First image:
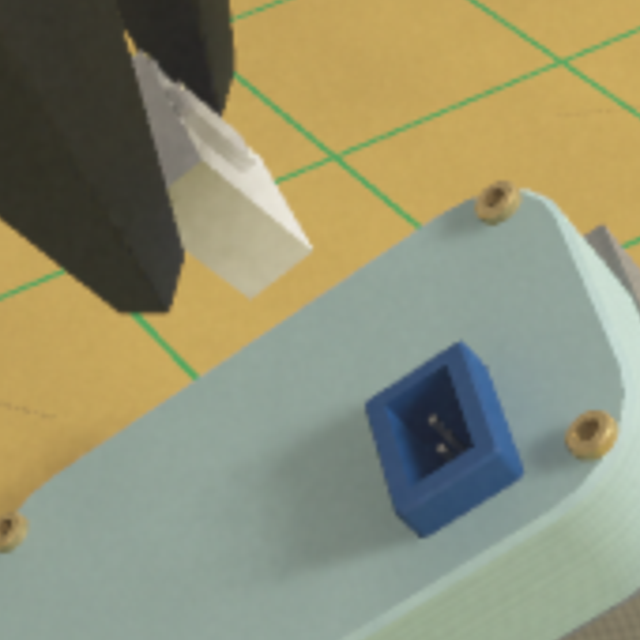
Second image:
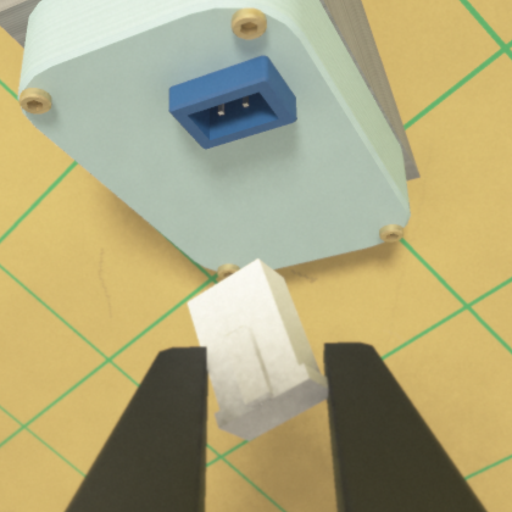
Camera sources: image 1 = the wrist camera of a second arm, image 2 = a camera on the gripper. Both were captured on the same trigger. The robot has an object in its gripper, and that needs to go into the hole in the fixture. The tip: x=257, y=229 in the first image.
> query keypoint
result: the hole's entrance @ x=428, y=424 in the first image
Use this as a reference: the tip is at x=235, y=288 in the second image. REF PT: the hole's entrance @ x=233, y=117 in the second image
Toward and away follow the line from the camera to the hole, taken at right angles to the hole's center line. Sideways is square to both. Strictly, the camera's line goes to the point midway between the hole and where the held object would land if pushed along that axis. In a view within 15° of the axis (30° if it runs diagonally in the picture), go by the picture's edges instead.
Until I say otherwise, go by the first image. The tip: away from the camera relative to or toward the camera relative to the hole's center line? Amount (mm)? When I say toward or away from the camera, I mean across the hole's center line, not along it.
toward, 1 mm

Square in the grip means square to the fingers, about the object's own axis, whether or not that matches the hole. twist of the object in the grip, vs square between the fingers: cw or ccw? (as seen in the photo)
ccw

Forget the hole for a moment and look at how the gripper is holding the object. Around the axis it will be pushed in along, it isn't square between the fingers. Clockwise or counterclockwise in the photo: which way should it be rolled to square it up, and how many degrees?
clockwise, 30 degrees

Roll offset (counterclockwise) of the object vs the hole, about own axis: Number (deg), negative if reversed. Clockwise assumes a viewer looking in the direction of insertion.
5

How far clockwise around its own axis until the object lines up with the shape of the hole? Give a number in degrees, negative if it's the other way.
5

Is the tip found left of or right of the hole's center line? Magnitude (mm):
right, 1 mm

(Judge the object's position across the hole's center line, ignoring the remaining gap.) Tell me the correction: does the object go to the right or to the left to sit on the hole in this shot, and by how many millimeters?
To the left, 1 millimeter

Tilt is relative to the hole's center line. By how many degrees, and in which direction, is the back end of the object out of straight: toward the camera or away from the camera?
17°, toward the camera
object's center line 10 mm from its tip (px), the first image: x=194, y=178
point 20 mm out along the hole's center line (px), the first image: x=305, y=300
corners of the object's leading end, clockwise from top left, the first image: x=202, y=207, x=262, y=159, x=315, y=252, x=252, y=300
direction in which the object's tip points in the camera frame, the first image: [0.49, 0.32, 0.81]
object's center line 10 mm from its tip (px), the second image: x=257, y=351
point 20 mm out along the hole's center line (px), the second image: x=235, y=232
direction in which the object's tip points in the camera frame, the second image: [-0.28, -0.77, 0.57]
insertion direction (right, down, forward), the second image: [-0.01, -0.88, 0.47]
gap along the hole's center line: 29 mm
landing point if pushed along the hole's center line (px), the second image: x=232, y=109
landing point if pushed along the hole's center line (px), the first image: x=443, y=420

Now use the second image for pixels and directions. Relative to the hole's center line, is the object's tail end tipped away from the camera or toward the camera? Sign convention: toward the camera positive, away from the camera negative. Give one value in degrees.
8

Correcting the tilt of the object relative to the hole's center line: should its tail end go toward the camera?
no

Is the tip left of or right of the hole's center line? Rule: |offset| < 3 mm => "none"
none

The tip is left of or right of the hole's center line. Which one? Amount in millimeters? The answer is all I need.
0 mm

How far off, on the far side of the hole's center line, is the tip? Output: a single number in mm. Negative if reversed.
-2

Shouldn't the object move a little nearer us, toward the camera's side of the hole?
No
